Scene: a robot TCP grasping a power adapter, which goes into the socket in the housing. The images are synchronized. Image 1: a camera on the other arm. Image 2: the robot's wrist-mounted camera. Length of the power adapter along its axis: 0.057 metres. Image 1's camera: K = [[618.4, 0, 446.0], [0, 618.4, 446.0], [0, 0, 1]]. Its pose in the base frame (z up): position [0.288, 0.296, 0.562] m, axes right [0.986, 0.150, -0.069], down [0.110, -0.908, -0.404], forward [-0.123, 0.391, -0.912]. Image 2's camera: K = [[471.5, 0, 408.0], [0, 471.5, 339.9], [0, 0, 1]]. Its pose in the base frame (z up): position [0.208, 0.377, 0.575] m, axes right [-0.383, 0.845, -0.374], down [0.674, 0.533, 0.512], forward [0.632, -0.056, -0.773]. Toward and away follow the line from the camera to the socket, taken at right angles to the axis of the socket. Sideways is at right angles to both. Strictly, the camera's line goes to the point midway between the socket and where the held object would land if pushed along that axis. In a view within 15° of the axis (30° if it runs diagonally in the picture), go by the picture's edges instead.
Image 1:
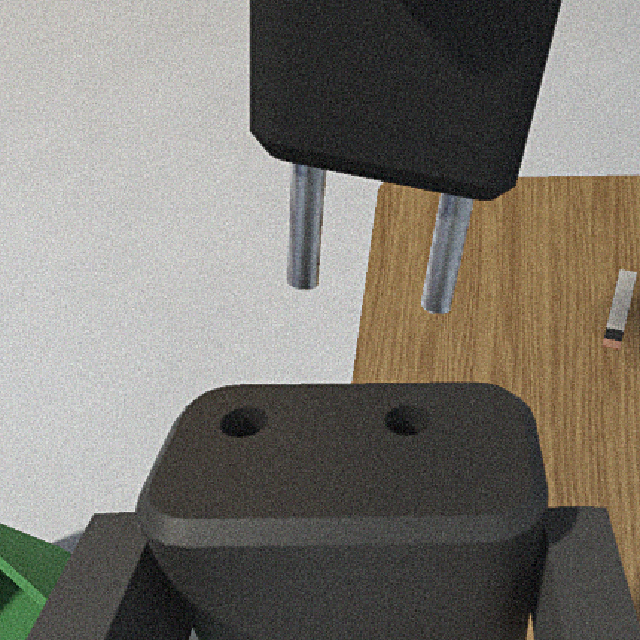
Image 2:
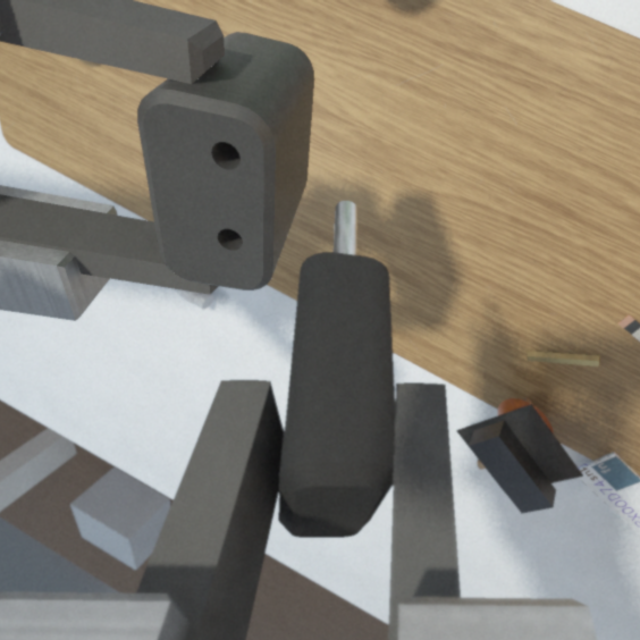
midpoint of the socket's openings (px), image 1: (326, 420)
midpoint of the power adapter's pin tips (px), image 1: (369, 297)
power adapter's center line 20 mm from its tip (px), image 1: (389, 146)
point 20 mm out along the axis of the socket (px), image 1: (297, 258)
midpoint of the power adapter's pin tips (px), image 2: (340, 242)
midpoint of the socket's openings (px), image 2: (228, 200)
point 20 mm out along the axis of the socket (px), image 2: (195, 253)
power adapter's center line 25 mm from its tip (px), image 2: (337, 337)
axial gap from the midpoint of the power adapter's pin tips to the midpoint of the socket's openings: 2 mm
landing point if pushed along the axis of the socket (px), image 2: (342, 236)
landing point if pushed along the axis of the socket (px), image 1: (371, 312)
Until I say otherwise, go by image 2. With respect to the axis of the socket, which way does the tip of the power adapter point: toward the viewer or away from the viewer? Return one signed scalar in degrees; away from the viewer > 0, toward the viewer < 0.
-9
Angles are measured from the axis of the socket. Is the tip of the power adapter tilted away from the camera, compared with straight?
No
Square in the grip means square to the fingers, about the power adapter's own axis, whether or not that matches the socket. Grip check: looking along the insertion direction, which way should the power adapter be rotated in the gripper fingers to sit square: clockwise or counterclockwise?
Counterclockwise
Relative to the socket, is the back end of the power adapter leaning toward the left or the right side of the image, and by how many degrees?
Toward the right side, 9 degrees
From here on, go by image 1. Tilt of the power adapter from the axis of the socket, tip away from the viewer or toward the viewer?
toward
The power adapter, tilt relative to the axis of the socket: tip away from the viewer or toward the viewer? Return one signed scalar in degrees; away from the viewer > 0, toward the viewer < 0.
-4
